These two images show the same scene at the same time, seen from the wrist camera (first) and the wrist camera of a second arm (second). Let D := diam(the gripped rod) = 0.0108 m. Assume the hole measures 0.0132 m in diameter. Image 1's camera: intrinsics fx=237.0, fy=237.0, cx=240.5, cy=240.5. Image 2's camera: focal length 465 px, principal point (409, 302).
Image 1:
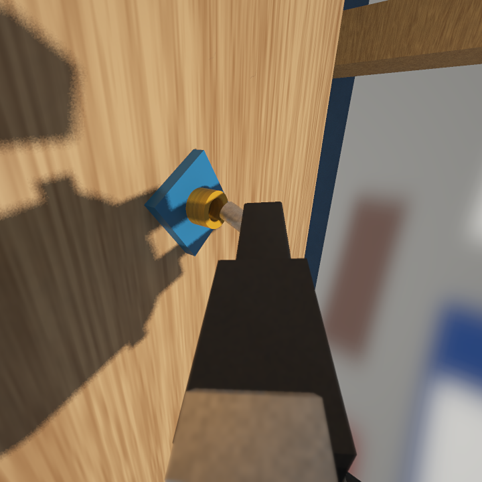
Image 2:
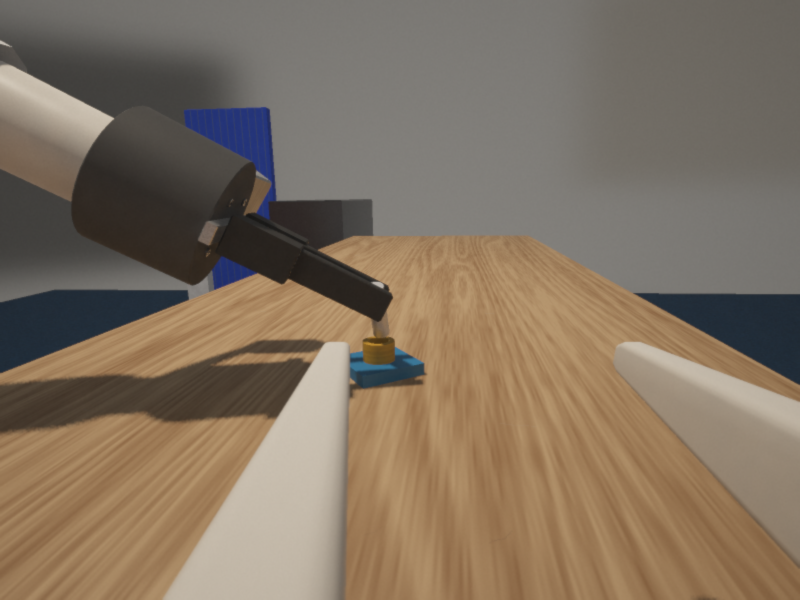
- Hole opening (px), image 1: (217, 210)
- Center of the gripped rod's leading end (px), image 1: (226, 210)
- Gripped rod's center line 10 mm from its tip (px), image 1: (240, 220)
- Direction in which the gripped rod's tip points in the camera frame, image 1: [-0.74, -0.57, 0.34]
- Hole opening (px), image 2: (378, 340)
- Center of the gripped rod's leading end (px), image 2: (381, 332)
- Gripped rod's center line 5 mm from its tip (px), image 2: (380, 326)
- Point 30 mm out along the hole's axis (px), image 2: (377, 295)
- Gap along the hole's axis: 5.1 mm
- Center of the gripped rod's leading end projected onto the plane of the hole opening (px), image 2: (381, 340)
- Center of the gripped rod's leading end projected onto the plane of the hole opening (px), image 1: (219, 208)

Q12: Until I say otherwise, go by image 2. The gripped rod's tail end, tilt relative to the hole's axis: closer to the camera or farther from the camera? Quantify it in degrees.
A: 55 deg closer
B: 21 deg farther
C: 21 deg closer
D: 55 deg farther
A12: C

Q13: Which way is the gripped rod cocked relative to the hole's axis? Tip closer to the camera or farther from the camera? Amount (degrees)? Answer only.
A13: 21 deg farther

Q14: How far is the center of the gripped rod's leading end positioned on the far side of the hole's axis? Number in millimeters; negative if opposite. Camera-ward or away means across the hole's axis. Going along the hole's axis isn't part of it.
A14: 0.3

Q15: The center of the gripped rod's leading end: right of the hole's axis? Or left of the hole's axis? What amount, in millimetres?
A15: 2.0 mm right
